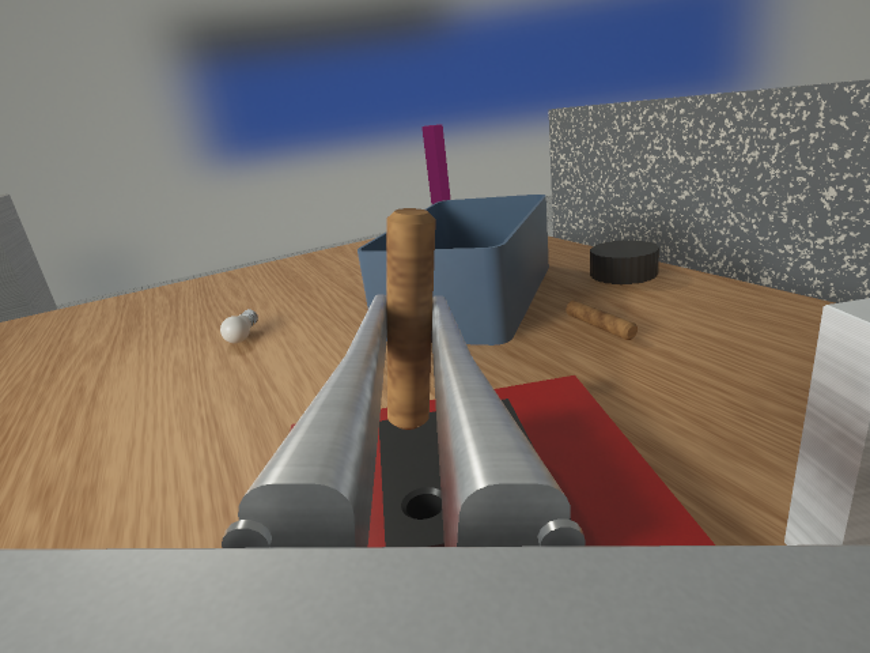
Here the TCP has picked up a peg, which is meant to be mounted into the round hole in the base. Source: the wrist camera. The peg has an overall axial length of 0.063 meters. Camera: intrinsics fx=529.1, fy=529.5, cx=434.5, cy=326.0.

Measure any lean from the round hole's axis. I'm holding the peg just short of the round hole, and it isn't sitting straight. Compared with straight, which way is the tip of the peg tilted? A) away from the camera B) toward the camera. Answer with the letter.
A

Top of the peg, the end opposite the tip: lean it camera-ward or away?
Away

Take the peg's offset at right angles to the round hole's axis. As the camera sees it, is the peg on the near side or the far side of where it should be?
the near side

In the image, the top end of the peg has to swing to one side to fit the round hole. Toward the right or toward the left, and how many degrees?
Toward the left, 9°

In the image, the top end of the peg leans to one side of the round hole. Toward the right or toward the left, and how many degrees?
Toward the right, 9°
